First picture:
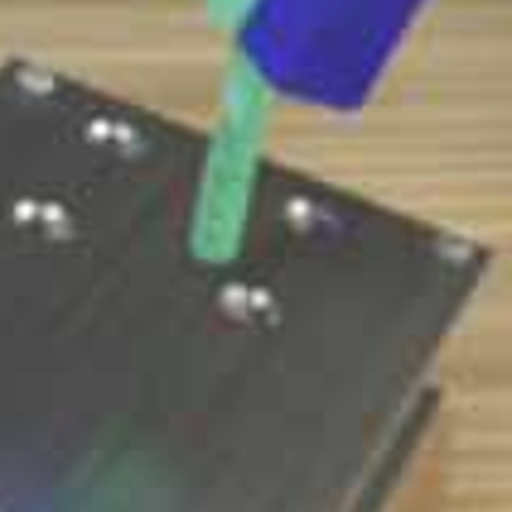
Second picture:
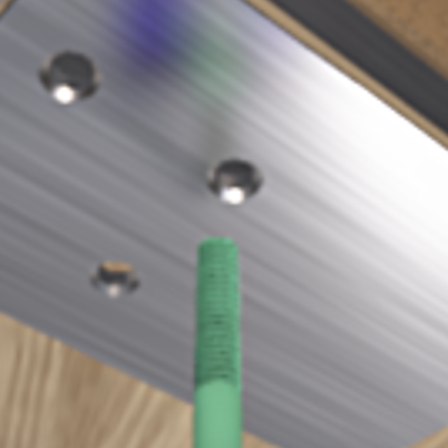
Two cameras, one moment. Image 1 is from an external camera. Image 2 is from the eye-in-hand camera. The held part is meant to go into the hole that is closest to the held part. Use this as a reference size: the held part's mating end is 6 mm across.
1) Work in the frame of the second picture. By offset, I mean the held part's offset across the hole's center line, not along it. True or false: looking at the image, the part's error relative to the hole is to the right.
False
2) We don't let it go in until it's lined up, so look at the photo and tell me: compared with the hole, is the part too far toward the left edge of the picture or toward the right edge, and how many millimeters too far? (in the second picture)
Toward the left edge, 3 mm
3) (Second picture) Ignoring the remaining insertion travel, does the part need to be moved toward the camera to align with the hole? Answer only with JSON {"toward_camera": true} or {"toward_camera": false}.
{"toward_camera": true}
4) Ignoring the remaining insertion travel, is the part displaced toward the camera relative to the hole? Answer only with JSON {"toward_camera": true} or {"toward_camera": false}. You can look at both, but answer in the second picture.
{"toward_camera": false}
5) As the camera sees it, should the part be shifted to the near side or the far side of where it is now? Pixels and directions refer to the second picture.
the near side
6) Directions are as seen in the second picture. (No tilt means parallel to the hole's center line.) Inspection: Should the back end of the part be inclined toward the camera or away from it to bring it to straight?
The back end should be inclined 6° toward the camera.
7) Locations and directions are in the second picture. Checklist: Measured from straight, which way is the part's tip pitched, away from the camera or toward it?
The tip is pitched 6° toward the camera.
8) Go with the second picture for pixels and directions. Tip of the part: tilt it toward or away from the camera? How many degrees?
Away, 6°
